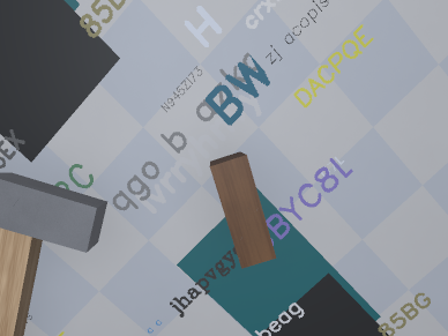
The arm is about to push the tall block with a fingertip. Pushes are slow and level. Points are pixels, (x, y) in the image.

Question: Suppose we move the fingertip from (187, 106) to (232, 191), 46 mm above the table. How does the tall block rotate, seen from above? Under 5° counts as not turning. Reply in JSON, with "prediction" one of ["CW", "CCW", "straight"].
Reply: {"prediction": "straight"}
